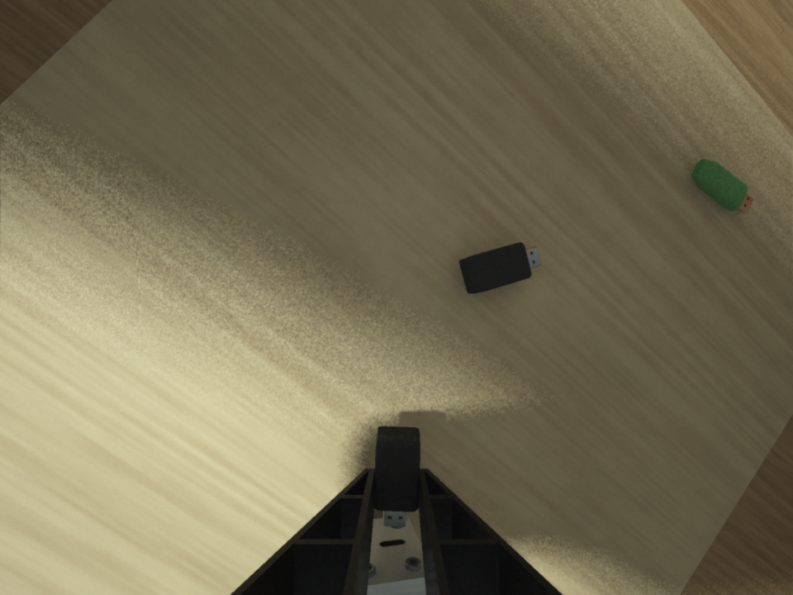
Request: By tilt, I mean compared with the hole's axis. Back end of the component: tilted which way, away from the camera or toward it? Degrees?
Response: Toward the camera, 2°
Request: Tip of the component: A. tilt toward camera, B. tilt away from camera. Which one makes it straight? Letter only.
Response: A
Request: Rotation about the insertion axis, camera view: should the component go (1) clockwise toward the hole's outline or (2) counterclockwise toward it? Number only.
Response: 2
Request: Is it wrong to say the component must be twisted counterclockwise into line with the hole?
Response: No
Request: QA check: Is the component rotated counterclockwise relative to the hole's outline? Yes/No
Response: No
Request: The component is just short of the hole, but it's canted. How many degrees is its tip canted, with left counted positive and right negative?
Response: +2°
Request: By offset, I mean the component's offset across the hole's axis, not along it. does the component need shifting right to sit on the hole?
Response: no
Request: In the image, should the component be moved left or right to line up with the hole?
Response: Left
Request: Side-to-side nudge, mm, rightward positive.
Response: -1 mm
